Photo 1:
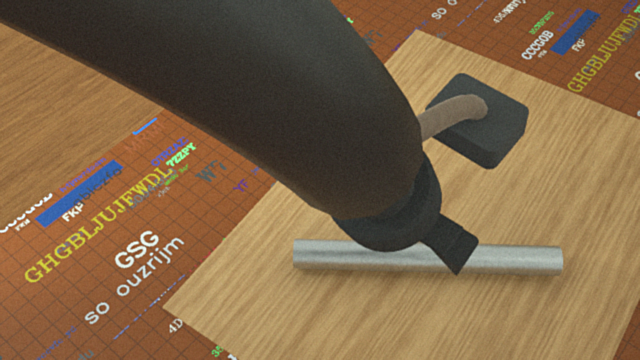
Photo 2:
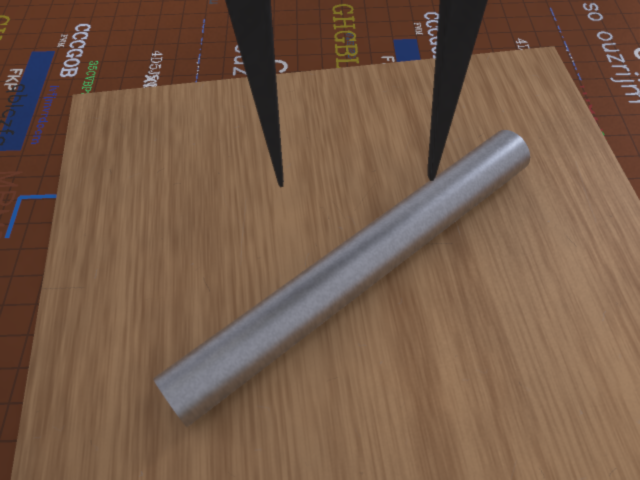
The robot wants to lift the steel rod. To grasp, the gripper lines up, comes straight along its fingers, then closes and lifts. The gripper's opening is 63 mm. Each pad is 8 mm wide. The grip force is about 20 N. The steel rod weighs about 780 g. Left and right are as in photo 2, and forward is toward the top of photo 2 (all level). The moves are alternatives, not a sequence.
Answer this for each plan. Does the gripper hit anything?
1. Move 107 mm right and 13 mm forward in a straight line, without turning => No
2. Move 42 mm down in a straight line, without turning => Yes
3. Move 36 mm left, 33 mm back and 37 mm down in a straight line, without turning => Yes
